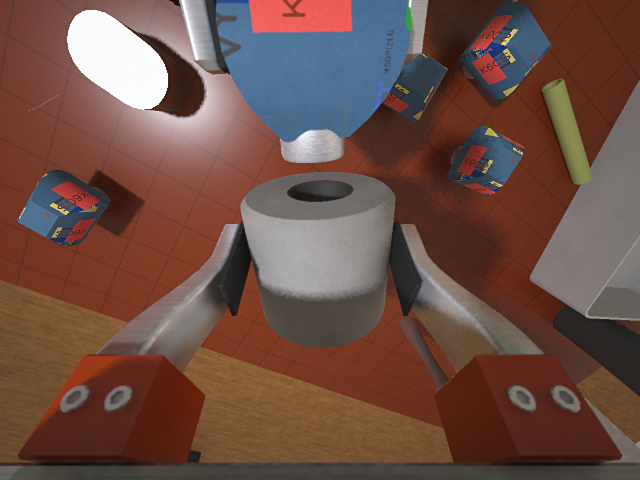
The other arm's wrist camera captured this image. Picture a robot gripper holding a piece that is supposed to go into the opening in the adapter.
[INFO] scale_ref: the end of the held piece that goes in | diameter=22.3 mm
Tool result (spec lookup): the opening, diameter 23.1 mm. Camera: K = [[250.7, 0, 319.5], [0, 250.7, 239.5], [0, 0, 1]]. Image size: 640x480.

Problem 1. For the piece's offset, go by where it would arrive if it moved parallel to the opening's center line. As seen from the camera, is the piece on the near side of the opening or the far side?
far

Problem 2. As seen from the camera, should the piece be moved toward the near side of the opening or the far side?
near

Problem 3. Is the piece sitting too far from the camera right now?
Yes

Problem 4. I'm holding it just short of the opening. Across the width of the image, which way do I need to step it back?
To the right.
